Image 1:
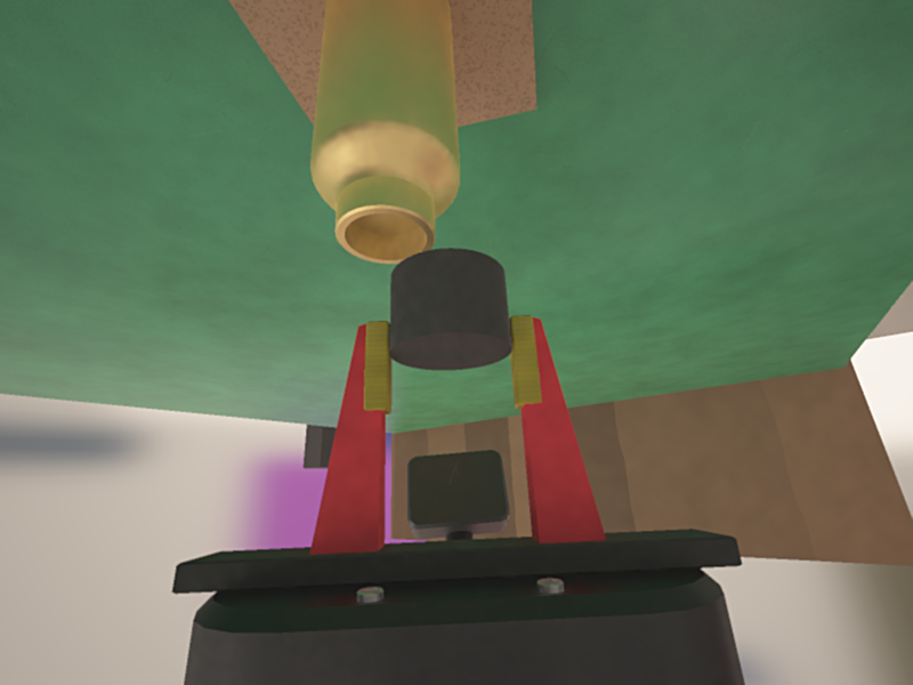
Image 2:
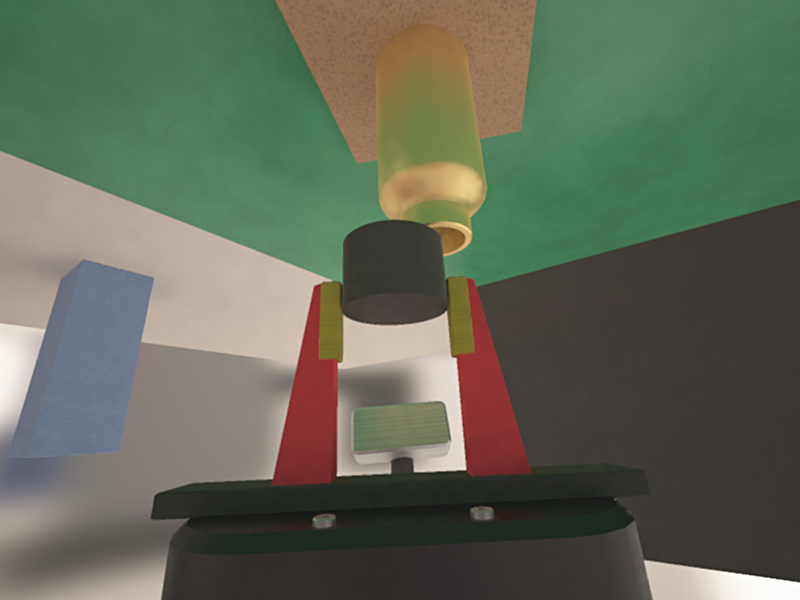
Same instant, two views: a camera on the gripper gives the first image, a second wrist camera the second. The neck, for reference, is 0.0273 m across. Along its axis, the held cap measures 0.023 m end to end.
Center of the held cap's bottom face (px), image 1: (448, 278)
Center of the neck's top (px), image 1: (386, 239)
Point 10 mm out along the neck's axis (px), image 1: (385, 271)
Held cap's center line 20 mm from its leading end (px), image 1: (450, 342)
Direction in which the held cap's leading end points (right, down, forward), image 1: [-0.04, -0.94, 0.33]
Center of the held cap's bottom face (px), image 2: (392, 246)
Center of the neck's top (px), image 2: (436, 242)
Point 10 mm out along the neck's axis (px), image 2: (438, 266)
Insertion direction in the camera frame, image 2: [-0.04, -0.94, 0.33]
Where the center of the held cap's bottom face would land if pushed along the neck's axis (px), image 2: (391, 228)
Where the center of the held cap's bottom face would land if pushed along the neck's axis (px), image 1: (447, 258)
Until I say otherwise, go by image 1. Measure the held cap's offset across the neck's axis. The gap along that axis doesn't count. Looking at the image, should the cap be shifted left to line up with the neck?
Yes
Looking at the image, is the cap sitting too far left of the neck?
No
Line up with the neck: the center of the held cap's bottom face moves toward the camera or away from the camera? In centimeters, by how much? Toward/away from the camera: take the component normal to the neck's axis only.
Toward, 0.98 cm
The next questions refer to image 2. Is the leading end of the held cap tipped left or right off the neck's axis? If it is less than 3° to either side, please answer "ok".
ok
